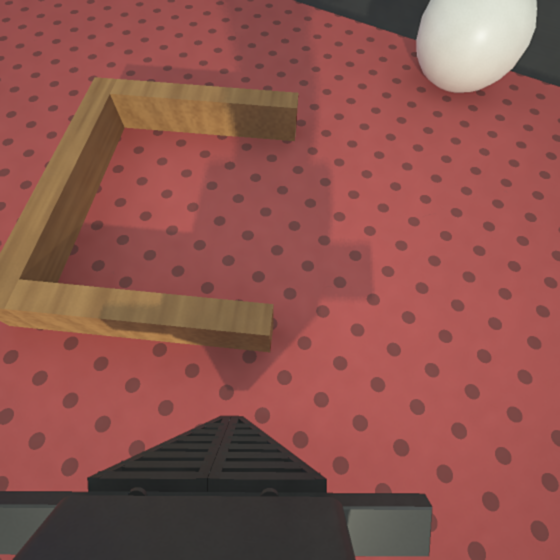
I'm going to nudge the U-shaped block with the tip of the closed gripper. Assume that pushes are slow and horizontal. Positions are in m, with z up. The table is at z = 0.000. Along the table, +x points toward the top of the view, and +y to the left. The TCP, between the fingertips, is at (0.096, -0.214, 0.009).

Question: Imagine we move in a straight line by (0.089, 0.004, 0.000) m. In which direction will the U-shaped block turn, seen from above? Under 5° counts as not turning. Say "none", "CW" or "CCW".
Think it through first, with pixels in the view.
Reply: The push goes from (231, 420) to (233, 241).
In the view, it goes mostly up.
The center of mass is at (136, 193).
The push's line passes right of the center of mass.
Pushing up, right of the center of mass, turns it counterclockwise.
Answer: CCW
